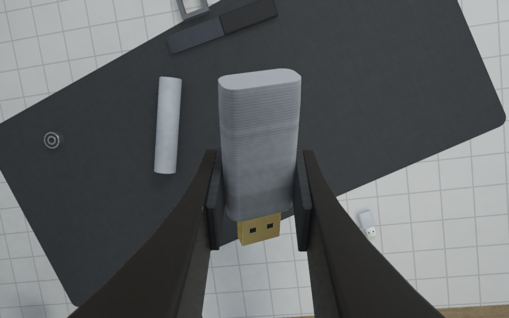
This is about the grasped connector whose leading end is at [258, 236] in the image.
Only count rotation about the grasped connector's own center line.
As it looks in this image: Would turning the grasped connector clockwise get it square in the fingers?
yes
